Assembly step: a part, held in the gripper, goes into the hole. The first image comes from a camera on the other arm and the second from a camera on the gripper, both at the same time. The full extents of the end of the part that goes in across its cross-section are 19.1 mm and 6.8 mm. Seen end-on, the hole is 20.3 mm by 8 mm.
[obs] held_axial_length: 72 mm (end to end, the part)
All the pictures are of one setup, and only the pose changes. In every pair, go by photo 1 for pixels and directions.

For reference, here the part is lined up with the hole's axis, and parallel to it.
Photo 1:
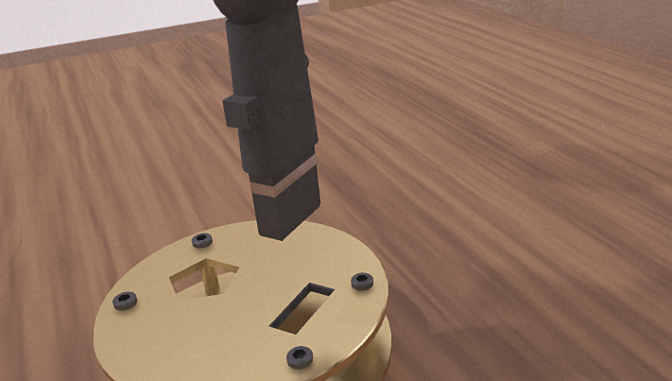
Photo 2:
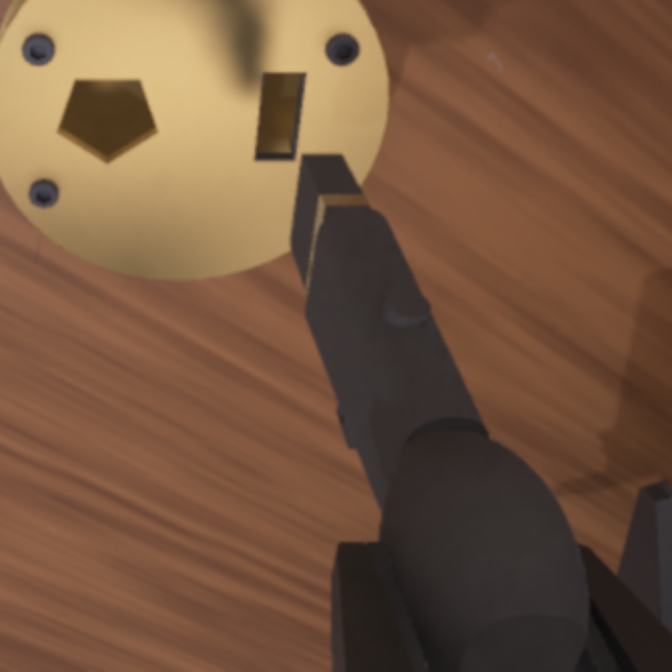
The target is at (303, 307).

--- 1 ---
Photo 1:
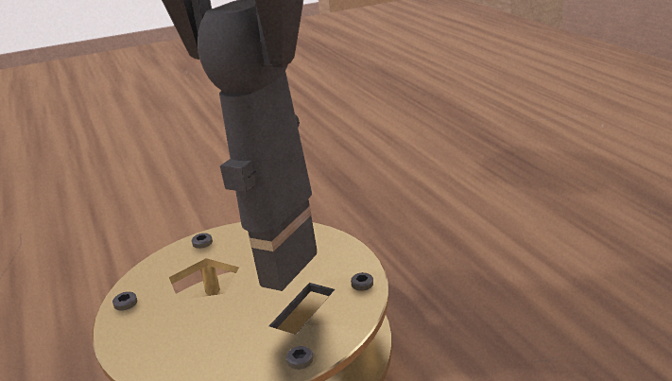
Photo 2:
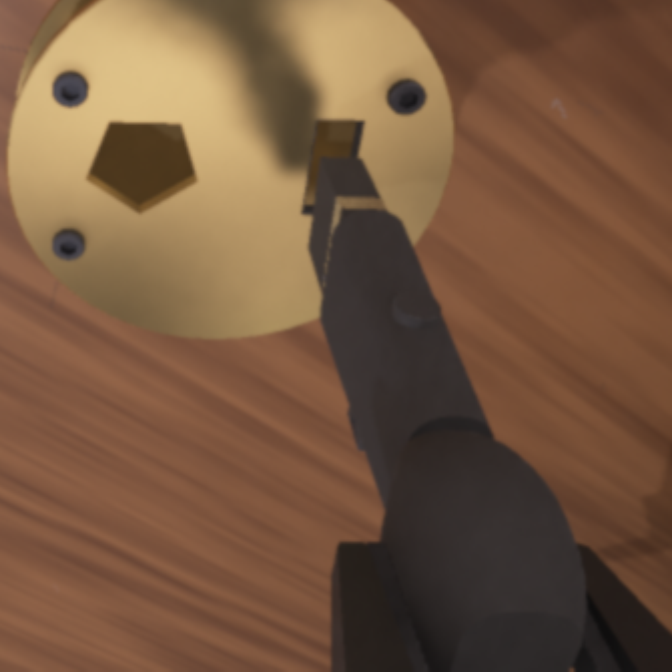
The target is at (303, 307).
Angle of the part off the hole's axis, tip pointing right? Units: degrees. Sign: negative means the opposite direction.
2.3
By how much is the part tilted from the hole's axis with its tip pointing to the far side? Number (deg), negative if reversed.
-2.1
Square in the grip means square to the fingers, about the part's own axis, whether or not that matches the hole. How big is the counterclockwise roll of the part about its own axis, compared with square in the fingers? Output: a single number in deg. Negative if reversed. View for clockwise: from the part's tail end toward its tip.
0.0
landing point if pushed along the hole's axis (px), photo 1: (294, 303)

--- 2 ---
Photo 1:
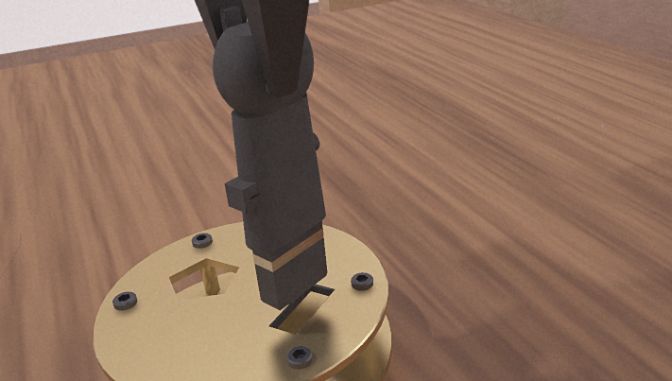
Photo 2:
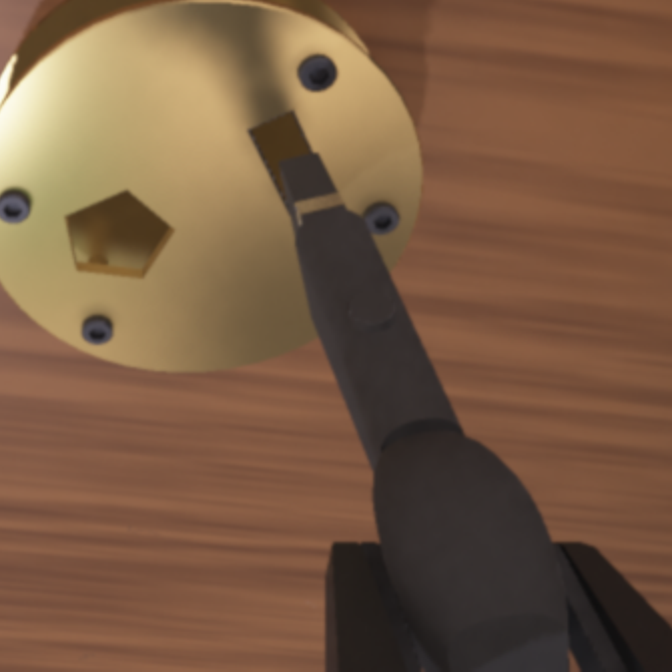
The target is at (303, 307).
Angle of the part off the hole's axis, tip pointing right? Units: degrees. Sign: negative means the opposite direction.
-0.3
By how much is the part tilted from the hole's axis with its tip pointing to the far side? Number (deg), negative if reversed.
0.2
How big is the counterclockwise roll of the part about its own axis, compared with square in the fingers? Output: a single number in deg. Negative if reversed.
16.0
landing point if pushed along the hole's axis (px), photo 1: (298, 311)

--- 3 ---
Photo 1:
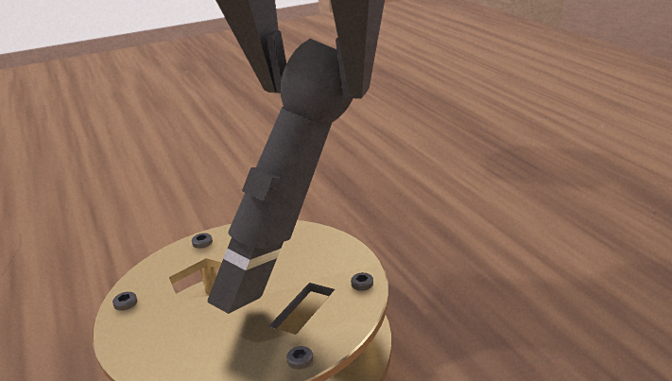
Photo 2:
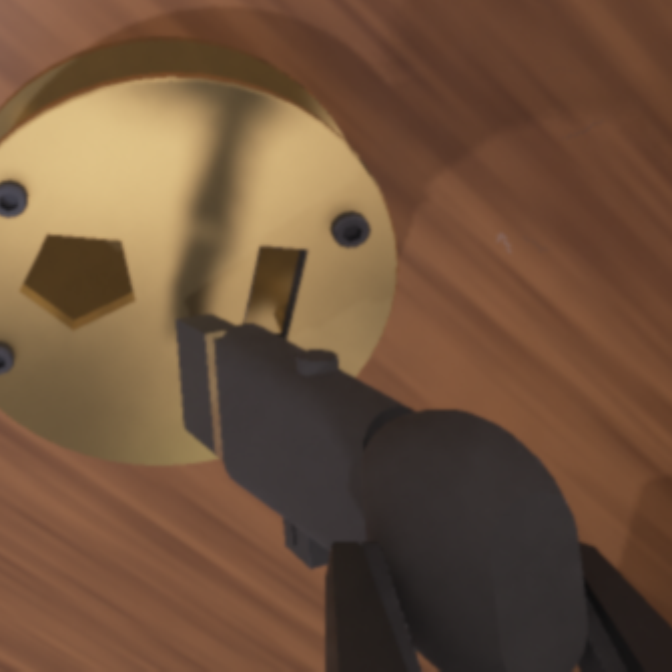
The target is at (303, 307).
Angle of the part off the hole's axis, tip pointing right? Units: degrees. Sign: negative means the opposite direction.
-29.1
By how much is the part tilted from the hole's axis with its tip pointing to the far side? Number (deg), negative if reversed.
-11.5
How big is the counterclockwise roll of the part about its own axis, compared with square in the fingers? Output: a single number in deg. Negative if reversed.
4.4
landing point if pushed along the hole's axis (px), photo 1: (239, 320)

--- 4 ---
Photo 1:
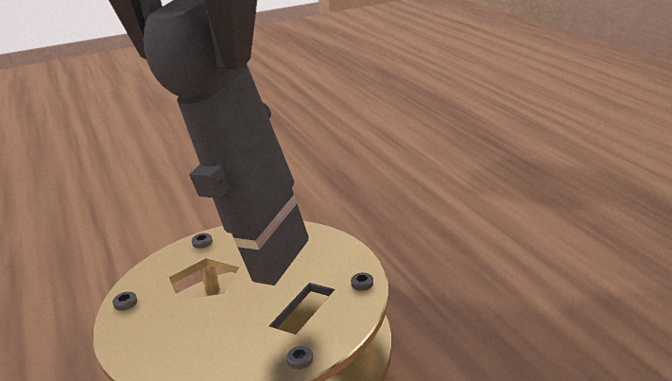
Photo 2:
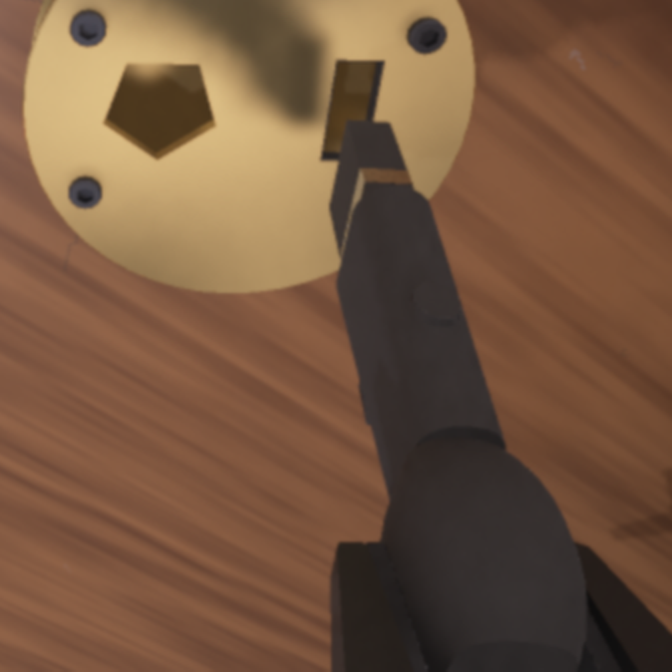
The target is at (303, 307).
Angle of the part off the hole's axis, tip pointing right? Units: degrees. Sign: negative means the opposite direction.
9.9
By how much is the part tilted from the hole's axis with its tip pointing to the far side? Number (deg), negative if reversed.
3.9
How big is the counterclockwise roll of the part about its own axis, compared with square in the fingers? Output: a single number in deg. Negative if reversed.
0.4
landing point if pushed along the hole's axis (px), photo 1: (289, 307)

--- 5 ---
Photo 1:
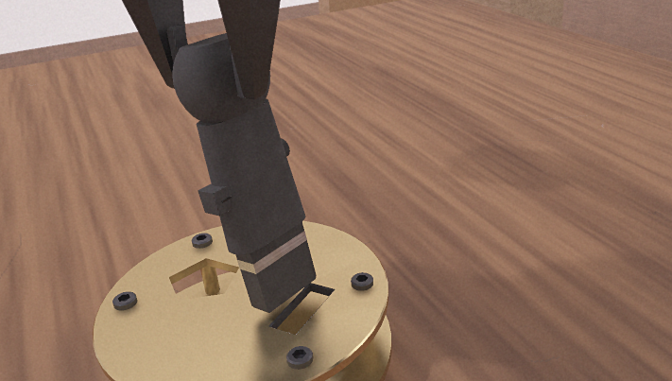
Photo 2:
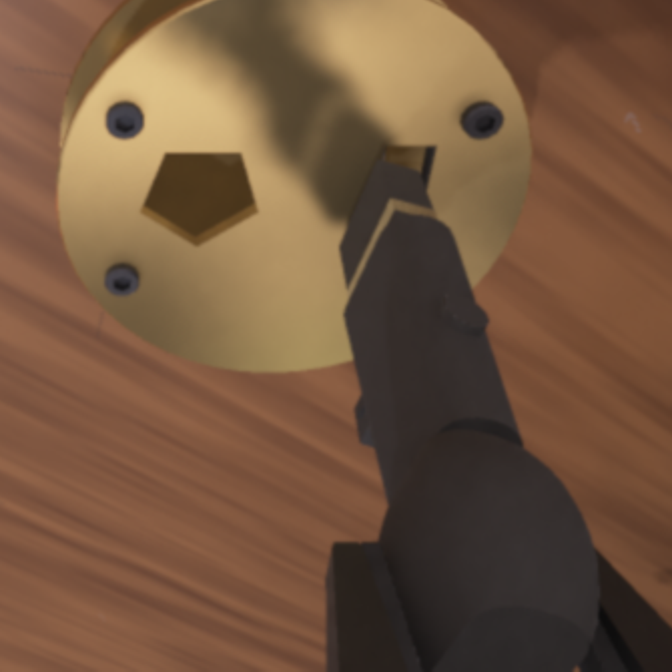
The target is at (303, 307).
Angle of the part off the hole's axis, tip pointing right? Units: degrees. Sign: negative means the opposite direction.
6.6
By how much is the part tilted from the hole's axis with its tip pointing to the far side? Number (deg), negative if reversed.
-6.8
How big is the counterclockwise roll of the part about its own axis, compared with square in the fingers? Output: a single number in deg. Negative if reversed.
-12.4
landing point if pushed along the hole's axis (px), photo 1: (286, 302)
